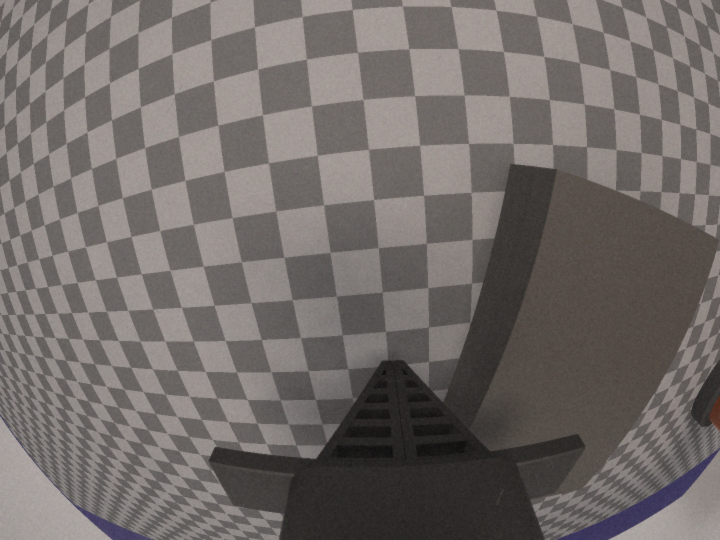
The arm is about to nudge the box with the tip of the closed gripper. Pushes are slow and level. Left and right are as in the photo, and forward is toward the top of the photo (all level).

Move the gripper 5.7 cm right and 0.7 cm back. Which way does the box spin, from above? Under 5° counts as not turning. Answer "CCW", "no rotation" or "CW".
no rotation

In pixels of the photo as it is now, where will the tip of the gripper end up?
(521, 375)

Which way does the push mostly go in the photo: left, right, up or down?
right

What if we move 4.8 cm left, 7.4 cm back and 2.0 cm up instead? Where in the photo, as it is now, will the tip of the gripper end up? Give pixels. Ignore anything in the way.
(287, 501)
